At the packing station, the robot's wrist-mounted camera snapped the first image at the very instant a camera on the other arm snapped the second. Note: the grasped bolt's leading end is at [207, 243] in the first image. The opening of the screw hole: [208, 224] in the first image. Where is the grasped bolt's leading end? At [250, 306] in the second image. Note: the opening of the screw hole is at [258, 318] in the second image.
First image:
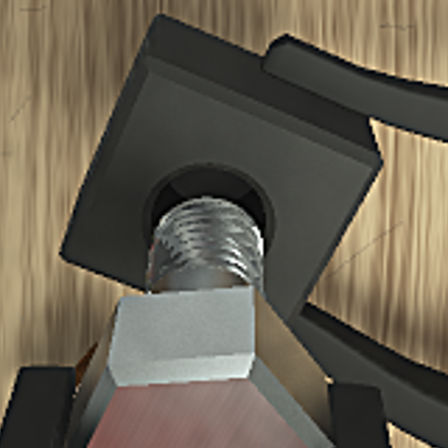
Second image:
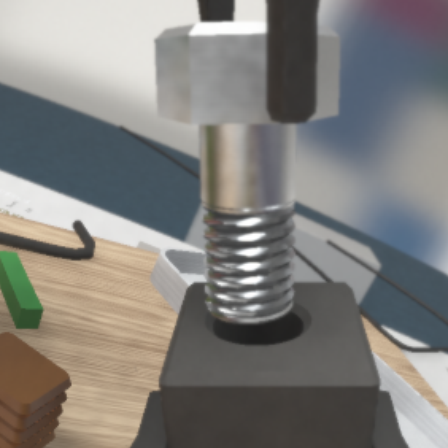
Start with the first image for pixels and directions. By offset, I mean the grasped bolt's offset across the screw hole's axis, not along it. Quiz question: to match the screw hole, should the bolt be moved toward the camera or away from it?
Toward it
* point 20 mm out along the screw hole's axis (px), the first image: [205, 280]
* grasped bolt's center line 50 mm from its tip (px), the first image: [197, 417]
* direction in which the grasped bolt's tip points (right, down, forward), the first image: [0.04, -0.48, 0.88]
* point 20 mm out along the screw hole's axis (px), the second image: [257, 235]
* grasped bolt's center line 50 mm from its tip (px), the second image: [247, 77]
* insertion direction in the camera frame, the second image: [0.00, 0.87, 0.49]
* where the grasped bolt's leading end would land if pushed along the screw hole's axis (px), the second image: [250, 320]
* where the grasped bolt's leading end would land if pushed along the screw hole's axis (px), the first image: [208, 234]
